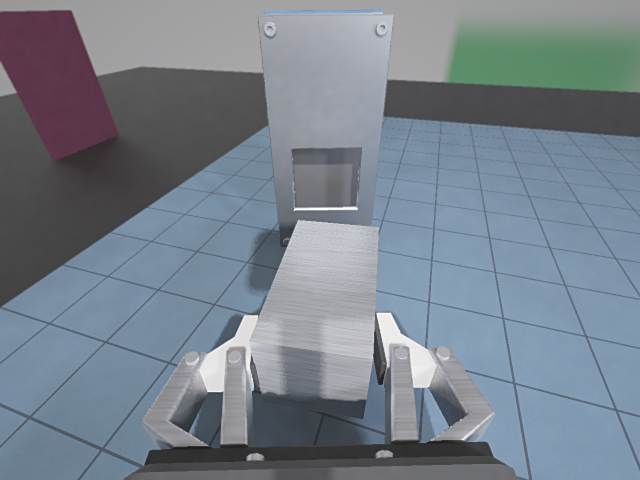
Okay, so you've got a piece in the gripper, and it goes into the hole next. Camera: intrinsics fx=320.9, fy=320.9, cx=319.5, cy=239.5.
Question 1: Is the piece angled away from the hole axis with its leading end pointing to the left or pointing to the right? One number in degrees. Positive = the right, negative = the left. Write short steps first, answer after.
Leading end at [336, 254]
50 mm back along its center line: [321, 330]
If it were straight, that would be at [344, 330]
The difference has a component of 22.5 px to the left
At about 2.39 px/mm, that's 22.5 / 2.39 = 9.4 mm
Its back end leans asin(9.4 / 50) = 11° that way, so its leading end points to the right
=> +11
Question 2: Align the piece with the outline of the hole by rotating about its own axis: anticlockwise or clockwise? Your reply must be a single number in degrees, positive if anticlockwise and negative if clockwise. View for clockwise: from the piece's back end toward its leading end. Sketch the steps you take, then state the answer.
Across its leading end, its midline runs from [300, 251] to [374, 258]
Matched to the hole, that would run from [300, 251] to [374, 258]
So it's rolled about 0°
=> 0
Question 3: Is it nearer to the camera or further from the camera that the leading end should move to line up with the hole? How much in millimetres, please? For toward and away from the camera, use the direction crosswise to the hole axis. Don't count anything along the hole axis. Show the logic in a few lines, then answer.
Leading end at [336, 254], hole at [325, 180]
Gap along the axis ≈ 50.4 mm
Pushed straight in, it lands at [332, 207]
Its miss has a component of 27.2 px further from the camera
Scale that way ≈ 1.37 px/mm
Offset = 27.2 / 1.37 = 19.9 mm
=> 19.9 mm nearer
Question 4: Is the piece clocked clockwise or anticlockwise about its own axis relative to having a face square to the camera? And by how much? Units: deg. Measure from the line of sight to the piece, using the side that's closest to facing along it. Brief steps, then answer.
Across its leading end, its midline runs from [300, 251] to [374, 258]
Square to the camera, that would run from [300, 247] to [374, 262]
So it's rolled about 7° anticlockwise
=> 7° anticlockwise
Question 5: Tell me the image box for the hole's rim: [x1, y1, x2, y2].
[291, 148, 360, 209]
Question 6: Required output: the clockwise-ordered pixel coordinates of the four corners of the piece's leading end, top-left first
[298, 220], [378, 227], [371, 286], [301, 278]
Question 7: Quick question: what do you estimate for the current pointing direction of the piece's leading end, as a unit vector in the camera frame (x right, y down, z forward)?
[0.17, -0.59, 0.79]
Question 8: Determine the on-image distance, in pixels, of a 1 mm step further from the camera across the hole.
1.4
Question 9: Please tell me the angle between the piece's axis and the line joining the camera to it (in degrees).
40
